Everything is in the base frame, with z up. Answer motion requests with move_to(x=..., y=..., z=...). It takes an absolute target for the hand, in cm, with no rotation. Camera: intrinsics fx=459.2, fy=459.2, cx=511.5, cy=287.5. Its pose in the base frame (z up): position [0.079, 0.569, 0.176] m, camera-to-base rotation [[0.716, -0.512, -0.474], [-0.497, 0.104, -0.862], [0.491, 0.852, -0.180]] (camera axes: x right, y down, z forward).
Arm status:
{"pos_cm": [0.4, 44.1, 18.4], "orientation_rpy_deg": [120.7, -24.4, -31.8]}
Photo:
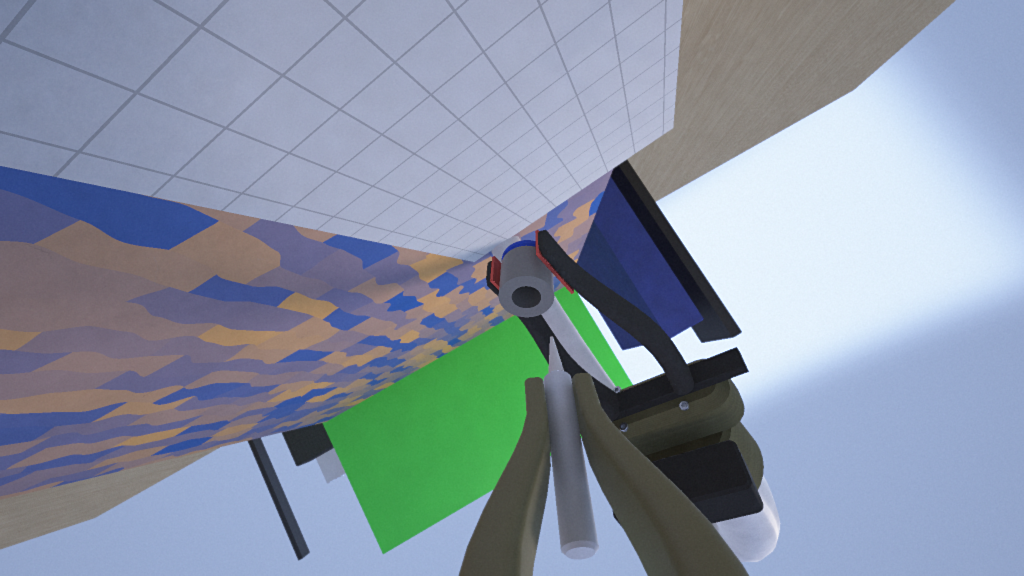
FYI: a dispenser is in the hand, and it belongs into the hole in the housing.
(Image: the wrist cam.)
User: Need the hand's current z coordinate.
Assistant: 18.4
